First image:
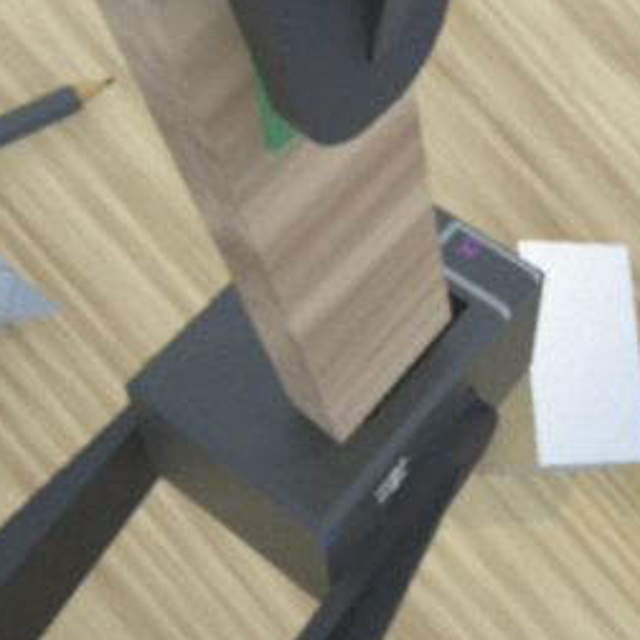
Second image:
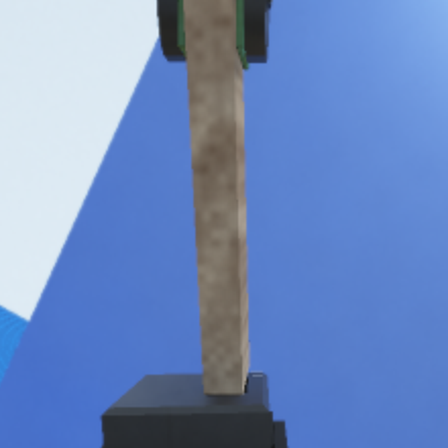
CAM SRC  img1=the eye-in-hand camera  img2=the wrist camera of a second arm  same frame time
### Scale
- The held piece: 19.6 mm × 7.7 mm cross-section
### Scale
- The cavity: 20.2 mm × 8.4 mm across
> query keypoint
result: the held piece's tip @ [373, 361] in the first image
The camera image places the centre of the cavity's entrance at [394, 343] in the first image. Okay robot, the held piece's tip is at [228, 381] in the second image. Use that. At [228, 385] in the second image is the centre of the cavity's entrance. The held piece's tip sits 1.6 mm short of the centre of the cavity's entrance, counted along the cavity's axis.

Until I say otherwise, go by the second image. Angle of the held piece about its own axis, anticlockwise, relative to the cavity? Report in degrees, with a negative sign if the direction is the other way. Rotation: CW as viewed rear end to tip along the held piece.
-3

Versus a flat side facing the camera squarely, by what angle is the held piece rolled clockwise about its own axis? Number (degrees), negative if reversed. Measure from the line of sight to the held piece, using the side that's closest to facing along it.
6

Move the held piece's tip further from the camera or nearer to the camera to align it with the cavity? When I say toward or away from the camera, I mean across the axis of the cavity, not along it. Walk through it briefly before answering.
The second image: tip at [228, 381], cavity at [228, 385]
The first image: tip at [373, 361], cavity at [394, 343]
Let g be the gap along the axis, d the offset away from the second image's camera, and s the offset to the right in the second image
s ≈ -0.1 mm
In the second image it looks 0.9 mm out along the axis: 0.99 g + 0.16 d = 0.9
In the first image it looks -2.1 mm out along the axis: 0.5 g + 0.7 d - 0.51 s = -2.1
Solving: g = 1.6 mm, d = -4.2 mm
=> further

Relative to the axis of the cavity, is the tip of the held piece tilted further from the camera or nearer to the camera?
further
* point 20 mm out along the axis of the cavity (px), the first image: [392, 248]
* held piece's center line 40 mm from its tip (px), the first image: [321, 193]
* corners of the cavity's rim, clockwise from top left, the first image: [417, 269], [471, 304], [368, 423], [312, 383]
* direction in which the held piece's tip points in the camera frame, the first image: [0.06, 0.53, 0.84]
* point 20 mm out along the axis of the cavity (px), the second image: [225, 290]
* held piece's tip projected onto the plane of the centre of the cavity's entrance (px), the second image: [228, 388]
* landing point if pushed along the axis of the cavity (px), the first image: [373, 368]

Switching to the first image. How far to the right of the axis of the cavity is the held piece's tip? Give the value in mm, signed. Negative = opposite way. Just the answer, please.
-2.6
